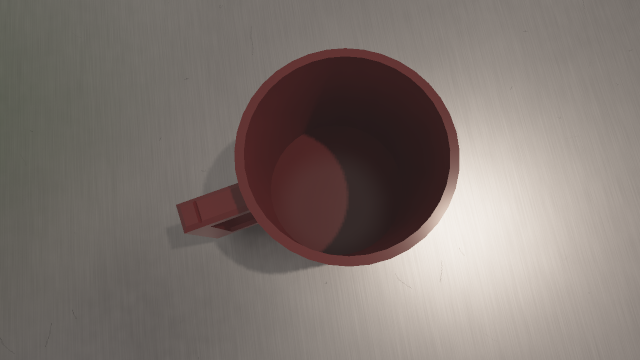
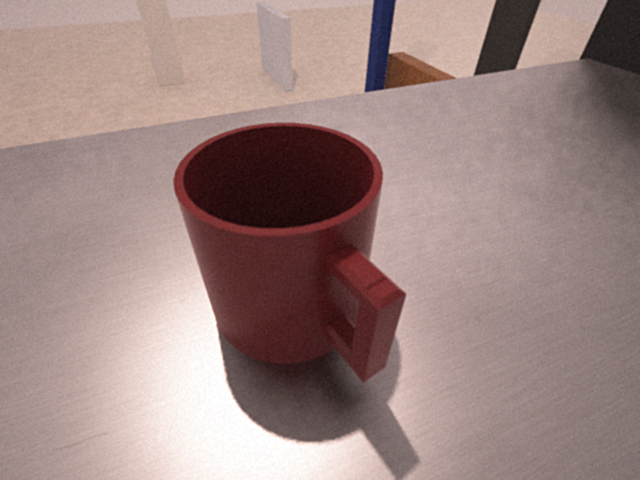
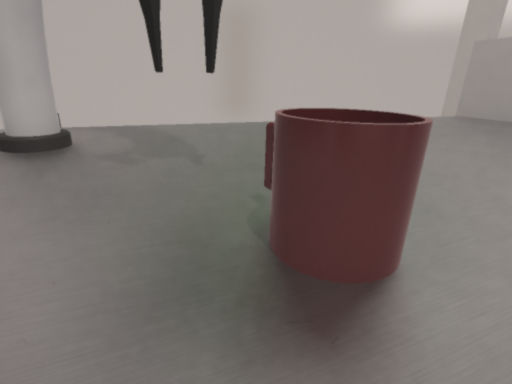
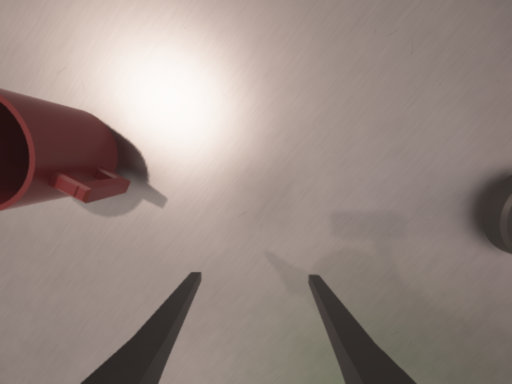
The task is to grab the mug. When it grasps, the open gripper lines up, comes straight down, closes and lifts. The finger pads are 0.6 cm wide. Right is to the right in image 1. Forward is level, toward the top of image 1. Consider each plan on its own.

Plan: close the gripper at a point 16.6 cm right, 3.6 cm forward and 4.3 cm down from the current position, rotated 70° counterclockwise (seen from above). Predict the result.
It's held firmly, and lifts cleanly.

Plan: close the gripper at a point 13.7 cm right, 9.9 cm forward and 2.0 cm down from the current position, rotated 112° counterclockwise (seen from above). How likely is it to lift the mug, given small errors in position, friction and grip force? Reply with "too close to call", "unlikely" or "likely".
unlikely

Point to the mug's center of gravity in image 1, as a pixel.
[328, 181]

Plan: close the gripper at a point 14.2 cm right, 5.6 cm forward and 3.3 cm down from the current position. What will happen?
It's held firmly, and lifts cleanly.

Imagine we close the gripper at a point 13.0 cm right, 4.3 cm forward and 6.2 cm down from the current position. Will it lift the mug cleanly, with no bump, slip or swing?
Yes

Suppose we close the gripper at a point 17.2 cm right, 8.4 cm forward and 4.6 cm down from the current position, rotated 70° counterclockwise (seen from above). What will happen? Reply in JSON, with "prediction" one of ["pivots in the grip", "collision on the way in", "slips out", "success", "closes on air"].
{"prediction": "collision on the way in"}

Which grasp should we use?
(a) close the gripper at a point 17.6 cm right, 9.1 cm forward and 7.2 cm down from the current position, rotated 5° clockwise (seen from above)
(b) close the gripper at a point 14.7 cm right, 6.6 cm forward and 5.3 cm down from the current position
(b)
